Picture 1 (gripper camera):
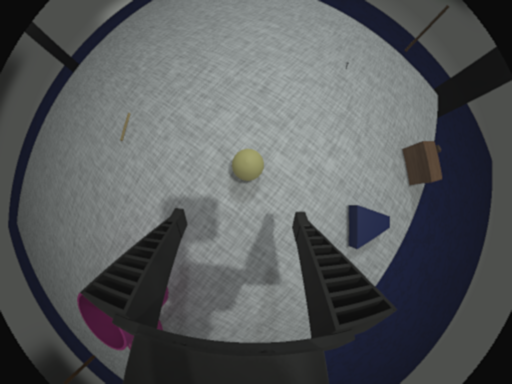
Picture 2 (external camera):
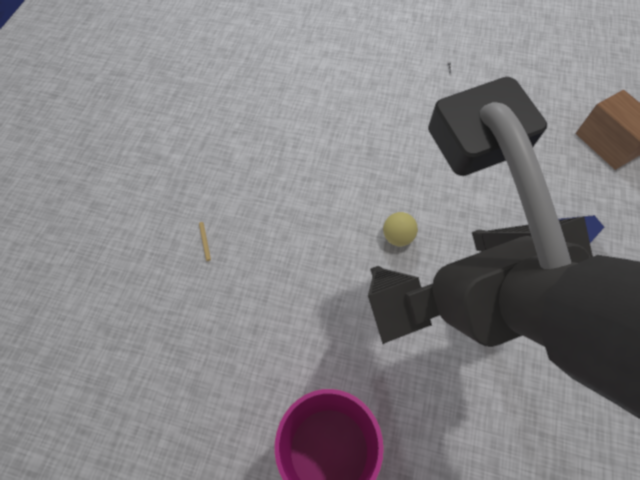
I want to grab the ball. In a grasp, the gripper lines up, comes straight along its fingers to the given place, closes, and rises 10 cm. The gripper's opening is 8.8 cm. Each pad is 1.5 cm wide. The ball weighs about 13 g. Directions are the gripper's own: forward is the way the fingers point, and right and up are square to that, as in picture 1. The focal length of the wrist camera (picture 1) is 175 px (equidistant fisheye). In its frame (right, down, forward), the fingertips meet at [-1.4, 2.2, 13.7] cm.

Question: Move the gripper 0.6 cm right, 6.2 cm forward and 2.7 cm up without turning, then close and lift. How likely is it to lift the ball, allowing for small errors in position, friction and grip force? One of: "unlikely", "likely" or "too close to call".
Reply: too close to call

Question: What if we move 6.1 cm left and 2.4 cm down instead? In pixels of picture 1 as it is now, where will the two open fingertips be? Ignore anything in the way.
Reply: [138, 230] and [220, 238]

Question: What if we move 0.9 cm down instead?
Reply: [188, 225] and [291, 228]

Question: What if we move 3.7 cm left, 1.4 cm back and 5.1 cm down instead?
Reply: [161, 261] and [247, 269]

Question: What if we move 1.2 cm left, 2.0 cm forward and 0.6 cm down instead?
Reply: [182, 207] and [275, 210]

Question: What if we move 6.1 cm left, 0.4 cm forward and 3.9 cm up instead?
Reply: [118, 173] and [213, 172]

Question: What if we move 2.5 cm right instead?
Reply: [215, 218] and [321, 219]

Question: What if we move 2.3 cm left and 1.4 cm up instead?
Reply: [158, 201] and [266, 205]
